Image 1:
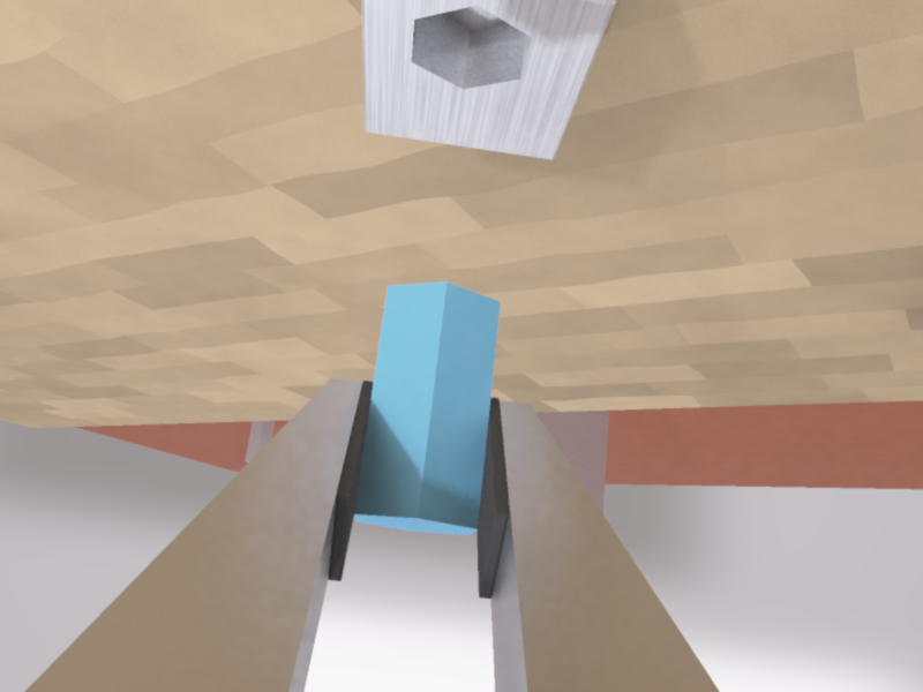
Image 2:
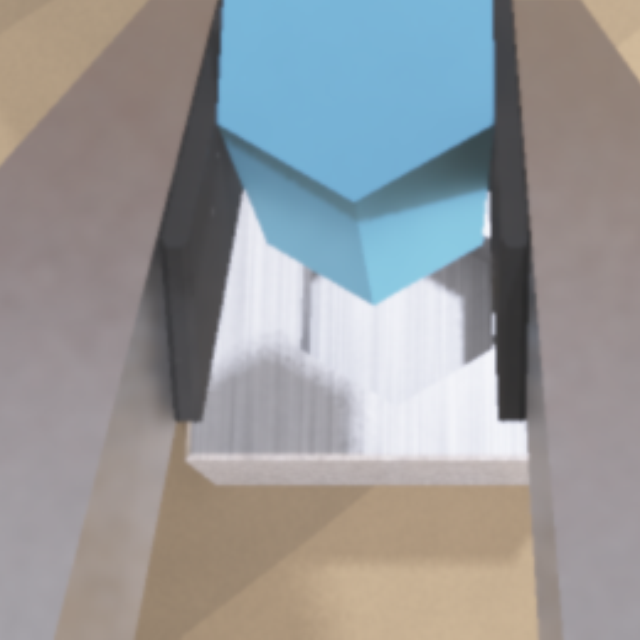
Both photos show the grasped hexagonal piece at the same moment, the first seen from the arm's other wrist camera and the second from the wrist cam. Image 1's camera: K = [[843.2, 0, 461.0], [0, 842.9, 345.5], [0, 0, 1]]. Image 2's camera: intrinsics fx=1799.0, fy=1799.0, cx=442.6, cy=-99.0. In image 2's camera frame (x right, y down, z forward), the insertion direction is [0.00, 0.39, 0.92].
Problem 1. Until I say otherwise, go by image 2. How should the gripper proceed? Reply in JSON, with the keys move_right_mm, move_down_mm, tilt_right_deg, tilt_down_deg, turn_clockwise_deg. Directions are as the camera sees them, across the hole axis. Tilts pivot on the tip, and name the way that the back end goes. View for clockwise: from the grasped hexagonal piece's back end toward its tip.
{"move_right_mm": 0.7, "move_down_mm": -0.1, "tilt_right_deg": 0, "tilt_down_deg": 0, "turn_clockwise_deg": 0}
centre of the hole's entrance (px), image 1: [469, 50]
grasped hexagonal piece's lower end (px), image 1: [441, 305]
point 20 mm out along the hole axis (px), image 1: [458, 136]
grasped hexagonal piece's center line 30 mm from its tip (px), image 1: [421, 467]
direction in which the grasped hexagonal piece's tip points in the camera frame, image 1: [0.11, -0.95, 0.30]
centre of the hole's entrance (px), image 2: [397, 293]
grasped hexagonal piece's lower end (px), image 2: [375, 182]
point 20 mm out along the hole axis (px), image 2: [393, 259]
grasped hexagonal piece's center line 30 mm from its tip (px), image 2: [362, 87]
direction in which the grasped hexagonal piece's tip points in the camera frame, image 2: [0.00, 0.39, 0.92]
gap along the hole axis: 5.55 cm
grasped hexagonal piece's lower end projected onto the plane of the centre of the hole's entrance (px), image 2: [391, 294]
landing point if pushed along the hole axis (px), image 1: [473, 50]
